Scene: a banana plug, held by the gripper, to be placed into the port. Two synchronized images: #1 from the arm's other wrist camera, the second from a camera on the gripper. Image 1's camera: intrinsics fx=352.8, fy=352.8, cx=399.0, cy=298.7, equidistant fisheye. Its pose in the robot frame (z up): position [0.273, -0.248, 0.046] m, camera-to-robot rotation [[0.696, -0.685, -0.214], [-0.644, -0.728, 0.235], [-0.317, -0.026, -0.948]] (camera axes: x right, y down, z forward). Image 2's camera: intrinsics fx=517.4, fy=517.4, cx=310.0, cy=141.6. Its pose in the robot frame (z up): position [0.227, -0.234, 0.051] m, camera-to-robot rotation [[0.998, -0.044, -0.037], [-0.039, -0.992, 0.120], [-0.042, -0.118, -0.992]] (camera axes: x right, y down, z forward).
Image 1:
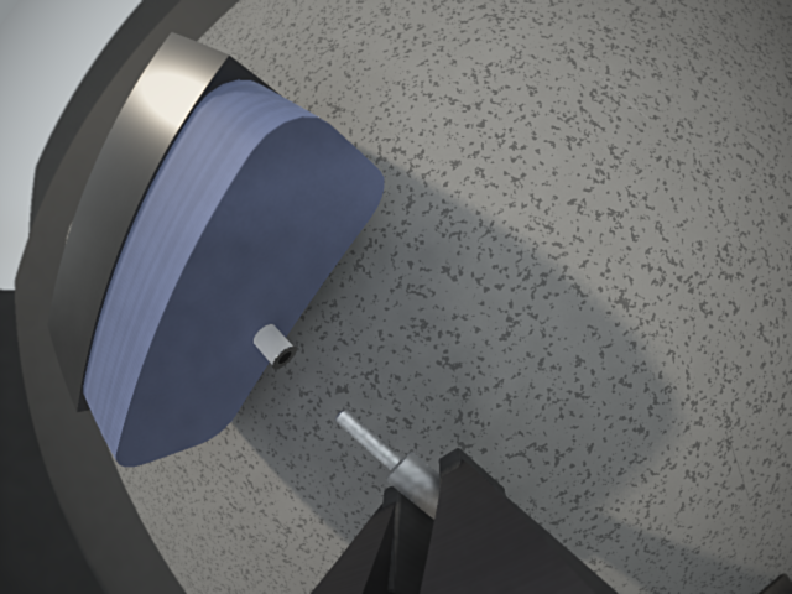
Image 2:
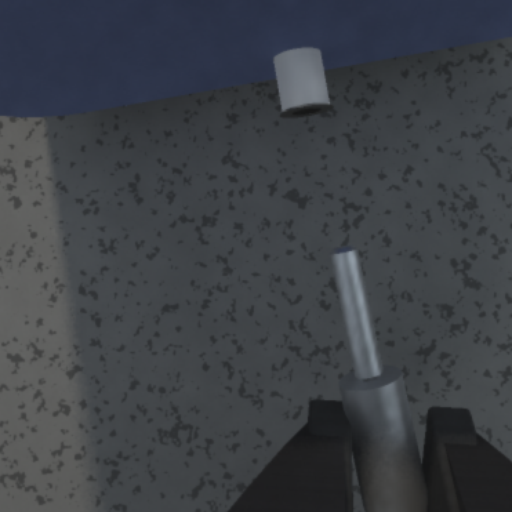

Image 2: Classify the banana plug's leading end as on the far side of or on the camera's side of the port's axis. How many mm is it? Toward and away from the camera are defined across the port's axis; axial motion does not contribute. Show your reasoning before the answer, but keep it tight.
Image 2: tip at [342, 246], port at [306, 111]
Image 1: tip at [339, 413], port at [284, 357]
Let g be the gap along the axis, d the offset away from image 2's camera, and s the offset to the right in image 2
s ≈ 1.8 mm
In image 2 it looks 19.7 mm out along the axis: 0.98 g + 0.18 d = 19.7
In image 1 it looks 0.4 mm across the axis (right is positive): 0.52 d + 0.85 s = 0.4
Solving: g = 20.5 mm, d = -2.2 mm
Answer: 2.2 mm to the camera's side
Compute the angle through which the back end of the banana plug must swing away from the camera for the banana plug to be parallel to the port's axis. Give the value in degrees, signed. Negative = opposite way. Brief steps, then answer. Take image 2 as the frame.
If it were straight, the banana plug would be seen about 95° from end-on
It's seen about 96° from end-on
Its back end leans 96 - 95 = 1° away from the camera, so its tip points towards the camera
Answer: -1
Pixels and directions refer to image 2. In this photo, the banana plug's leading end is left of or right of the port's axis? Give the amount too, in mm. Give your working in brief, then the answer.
Tip at [342, 246], port at [306, 111]
Gap along the axis ≈ 20.5 mm
Pushed straight in, it lands at [318, 106]
Its miss has a component of 12.0 px right
Scale that way ≈ 6.74 px/mm
Offset = 12.0 / 6.74 = 1.8 mm
Answer: 1.8 mm right
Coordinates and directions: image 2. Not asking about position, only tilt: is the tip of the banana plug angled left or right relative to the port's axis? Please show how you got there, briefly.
Tip at [342, 246]
30 mm back along its center line: [389, 468]
If it were straight, that would be at [381, 471]
The difference has a component of 7.5 px right
At about 7.44 px/mm, that's 7.5 / 7.44 = 1.0 mm
Its back end leans asin(1.0 / 30) = 2° that way, so its tip points left
Answer: left
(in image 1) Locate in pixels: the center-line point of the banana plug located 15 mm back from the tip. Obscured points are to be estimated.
[388, 457]
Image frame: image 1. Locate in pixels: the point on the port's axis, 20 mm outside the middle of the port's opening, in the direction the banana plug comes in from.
[338, 414]
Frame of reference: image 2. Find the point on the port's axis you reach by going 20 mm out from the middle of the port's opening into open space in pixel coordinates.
[329, 244]
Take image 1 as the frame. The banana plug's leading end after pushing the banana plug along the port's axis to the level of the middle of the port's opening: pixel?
[282, 353]
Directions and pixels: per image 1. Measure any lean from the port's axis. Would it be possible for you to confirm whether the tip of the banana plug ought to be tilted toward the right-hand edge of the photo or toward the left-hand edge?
It ought to be tilted toward the right-hand edge.
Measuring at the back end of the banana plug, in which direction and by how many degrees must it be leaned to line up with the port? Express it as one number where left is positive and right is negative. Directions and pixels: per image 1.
+2°
